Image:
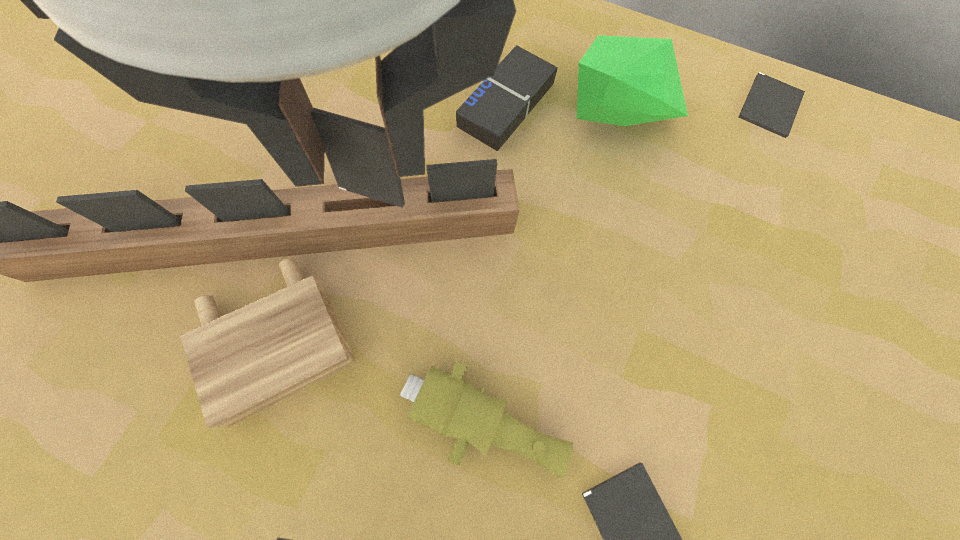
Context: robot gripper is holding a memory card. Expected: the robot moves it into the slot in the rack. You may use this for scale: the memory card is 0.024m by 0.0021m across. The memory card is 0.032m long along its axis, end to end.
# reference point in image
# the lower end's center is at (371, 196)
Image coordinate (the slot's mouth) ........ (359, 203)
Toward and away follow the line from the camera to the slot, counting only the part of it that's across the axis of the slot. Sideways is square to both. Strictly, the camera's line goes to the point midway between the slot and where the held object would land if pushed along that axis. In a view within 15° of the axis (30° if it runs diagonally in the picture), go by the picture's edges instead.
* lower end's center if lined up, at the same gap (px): (351, 186)
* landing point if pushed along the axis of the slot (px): (378, 212)
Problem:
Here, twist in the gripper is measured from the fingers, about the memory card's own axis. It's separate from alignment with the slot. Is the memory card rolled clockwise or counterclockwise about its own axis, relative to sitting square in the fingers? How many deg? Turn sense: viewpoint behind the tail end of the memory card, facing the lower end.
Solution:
27° clockwise
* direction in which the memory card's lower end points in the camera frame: [-0.04, 0.50, 0.87]
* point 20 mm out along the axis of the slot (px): (344, 172)
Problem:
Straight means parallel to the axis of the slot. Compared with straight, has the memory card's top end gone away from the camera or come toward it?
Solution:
Away
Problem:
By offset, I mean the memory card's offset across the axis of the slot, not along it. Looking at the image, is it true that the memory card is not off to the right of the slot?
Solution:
No
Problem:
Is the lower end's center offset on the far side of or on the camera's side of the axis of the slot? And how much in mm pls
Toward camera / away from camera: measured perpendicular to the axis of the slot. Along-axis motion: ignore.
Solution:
6.7 mm to the camera's side
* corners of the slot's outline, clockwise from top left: (324, 201), (394, 194), (395, 205), (323, 211)
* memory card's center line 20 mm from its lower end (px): (359, 152)
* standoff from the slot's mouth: 11.8 mm
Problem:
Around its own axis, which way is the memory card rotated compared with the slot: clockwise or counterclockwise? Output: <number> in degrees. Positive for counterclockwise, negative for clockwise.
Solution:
-26
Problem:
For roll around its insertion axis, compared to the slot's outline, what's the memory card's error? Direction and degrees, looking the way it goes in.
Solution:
Clockwise 26°
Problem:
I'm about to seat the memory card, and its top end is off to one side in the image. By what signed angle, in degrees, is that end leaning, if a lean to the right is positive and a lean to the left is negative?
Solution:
5°
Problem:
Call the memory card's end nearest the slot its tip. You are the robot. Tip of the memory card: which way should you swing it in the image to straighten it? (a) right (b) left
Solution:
a
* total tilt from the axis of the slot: 10°
